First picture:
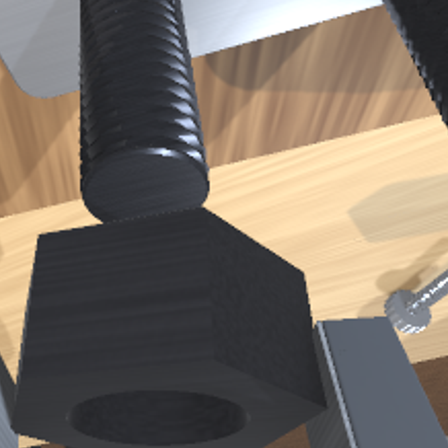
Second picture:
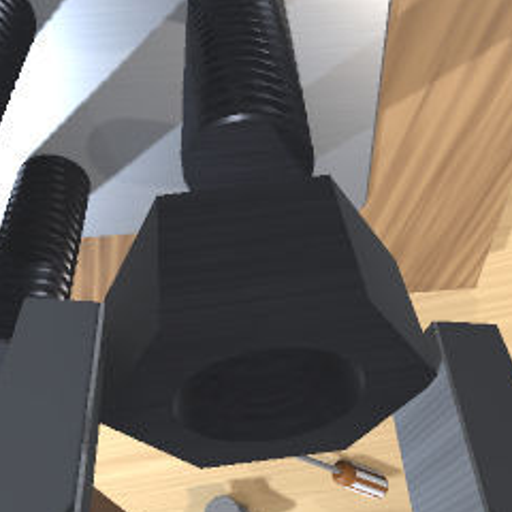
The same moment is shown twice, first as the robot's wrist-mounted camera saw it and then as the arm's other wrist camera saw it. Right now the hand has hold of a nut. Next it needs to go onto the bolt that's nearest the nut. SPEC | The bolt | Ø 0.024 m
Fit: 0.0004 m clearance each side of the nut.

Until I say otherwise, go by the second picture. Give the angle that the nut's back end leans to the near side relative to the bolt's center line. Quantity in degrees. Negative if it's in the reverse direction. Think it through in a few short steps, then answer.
If it were straight, the nut would be seen about 51° from end-on
It's seen about 51° from end-on
Its back end leans 51 - 51 = 0°
So: 0
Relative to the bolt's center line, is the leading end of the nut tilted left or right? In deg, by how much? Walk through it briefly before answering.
Leading end at (250, 276)
20 mm back along its center line: (269, 397)
If it were straight, that would be at (259, 397)
The difference has a component of 10.2 px right
At about 7.77 px/mm, that's 10.2 / 7.77 = 1.3 mm
Its back end leans asin(1.3 / 20) = 4° that way, so its leading end points left
So: Left, 4 degrees
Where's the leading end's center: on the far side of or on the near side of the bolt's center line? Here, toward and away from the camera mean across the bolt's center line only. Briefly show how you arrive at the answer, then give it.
The second picture: leading end at (250, 276), bolt at (248, 171)
The first picture: leading end at (155, 290), bolt at (146, 196)
Let g be the gap along the axis, d the offset away from the second picture's camera, and s the offset to the right in the second picture
s ≈ -0.9 mm
In the second picture it looks 15.9 mm out along the axis: 0.65 g + 0.76 d + 0.01 s = 15.9
In the first picture it looks 14.6 mm out along the axis: 0.78 g - 0.62 d + 0.14 s = 14.6
Solving: g = 21.1 mm, d = 2.8 mm
So: Far side
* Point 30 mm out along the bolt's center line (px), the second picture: (259, 312)
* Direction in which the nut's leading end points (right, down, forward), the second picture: [-0.10, -0.73, 0.68]
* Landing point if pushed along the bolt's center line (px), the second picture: (244, 183)
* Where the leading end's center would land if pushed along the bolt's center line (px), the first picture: (146, 185)
